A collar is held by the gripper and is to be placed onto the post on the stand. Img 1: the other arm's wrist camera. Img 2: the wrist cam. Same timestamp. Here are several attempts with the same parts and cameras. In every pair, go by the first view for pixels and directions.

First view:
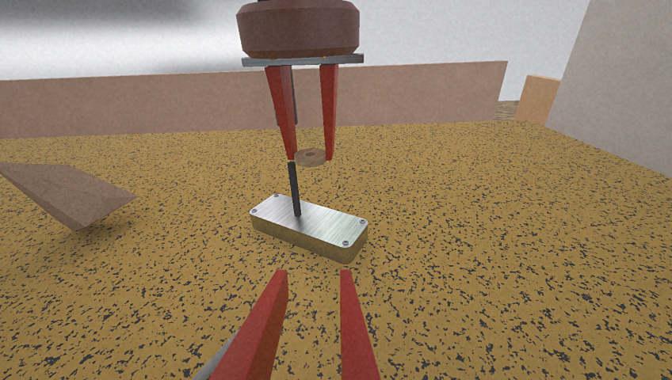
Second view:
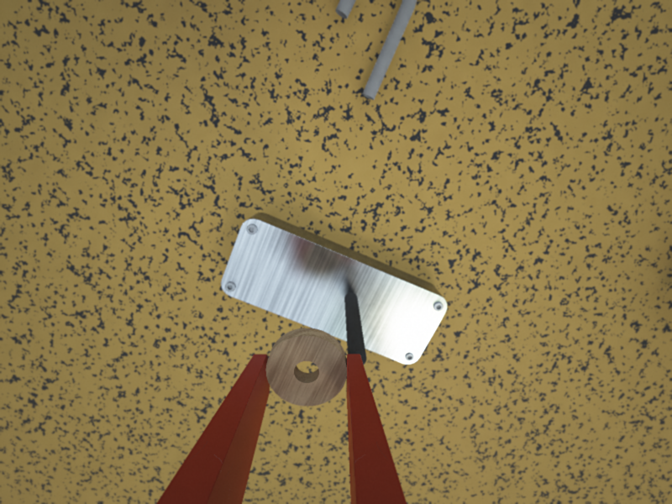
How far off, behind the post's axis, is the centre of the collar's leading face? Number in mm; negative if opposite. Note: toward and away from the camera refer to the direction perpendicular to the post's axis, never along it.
-6

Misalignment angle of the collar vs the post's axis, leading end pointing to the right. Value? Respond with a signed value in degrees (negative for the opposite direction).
0.2
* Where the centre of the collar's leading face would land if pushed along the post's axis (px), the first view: [311, 163]

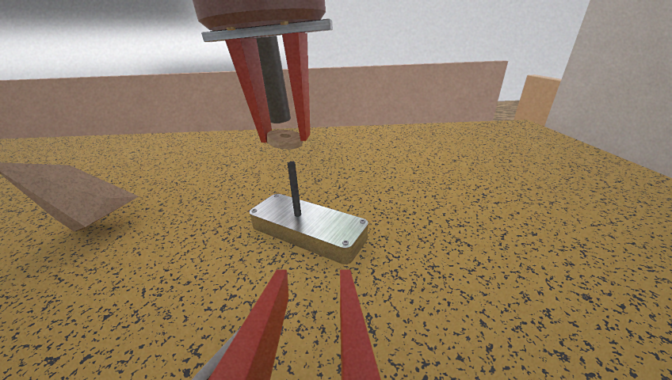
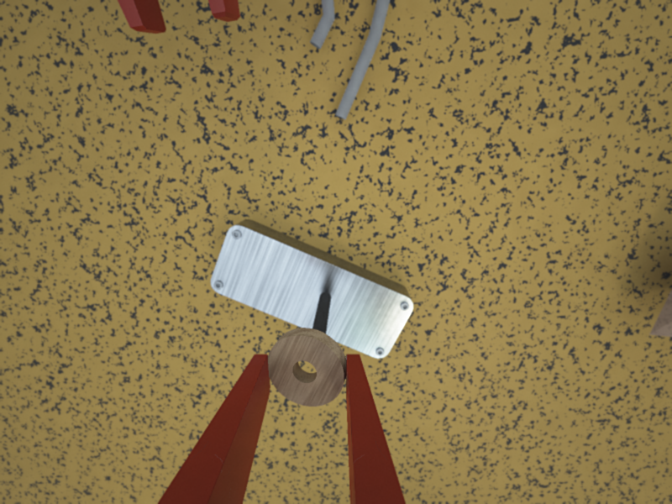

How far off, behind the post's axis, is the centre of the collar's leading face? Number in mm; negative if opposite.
-8

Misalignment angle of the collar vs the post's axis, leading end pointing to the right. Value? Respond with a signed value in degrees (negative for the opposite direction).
-9.9
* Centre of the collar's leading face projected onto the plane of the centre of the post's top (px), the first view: [288, 166]
